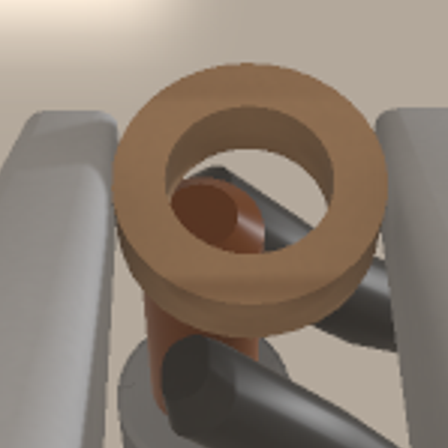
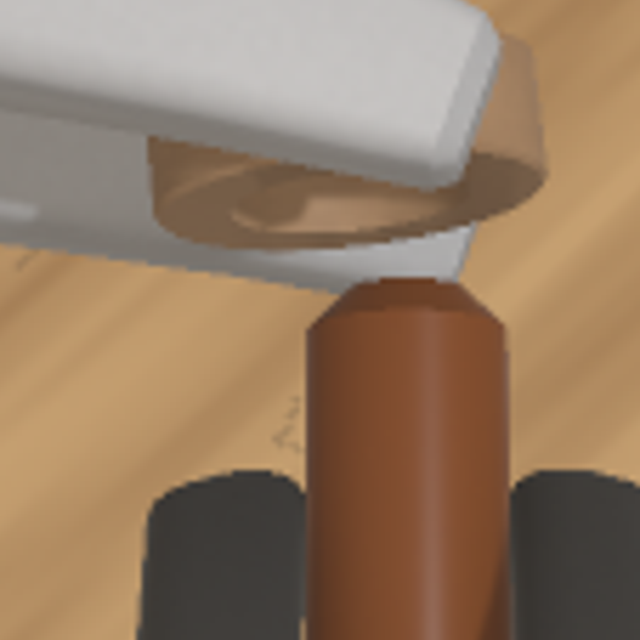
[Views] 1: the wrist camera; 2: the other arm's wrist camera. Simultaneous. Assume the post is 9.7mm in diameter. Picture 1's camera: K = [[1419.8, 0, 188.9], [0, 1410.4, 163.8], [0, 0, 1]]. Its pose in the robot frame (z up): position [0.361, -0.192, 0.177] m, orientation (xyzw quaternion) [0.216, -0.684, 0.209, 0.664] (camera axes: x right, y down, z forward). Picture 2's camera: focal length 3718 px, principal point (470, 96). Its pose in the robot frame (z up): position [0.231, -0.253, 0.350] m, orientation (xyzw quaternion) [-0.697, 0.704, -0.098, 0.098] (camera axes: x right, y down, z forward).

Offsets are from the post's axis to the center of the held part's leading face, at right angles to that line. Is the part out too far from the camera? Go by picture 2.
No
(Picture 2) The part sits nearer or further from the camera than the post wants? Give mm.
Nearer, 3.4 mm.
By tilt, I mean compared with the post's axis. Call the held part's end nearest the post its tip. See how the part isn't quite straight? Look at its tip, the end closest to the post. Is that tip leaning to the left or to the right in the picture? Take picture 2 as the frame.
Right
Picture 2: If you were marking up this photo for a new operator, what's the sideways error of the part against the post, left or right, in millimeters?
Left, 2.6 mm
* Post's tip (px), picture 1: (200, 215)
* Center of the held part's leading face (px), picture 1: (247, 218)
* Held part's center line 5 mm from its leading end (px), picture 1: (249, 185)
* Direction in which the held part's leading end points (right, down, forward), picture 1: [0.02, 0.49, 0.87]
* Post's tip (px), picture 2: (406, 290)
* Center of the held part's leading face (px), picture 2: (351, 202)
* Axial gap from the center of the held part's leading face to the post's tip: 3.5 mm
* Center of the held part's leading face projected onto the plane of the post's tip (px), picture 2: (351, 274)
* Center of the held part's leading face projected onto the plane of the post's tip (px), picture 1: (247, 244)
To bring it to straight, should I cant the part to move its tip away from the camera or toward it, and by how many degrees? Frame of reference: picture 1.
Tip toward the camera, 6°
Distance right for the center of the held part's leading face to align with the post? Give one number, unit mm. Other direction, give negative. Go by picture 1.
-3.5
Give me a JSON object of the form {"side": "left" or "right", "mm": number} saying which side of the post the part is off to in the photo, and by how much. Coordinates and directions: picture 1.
{"side": "right", "mm": 3.5}
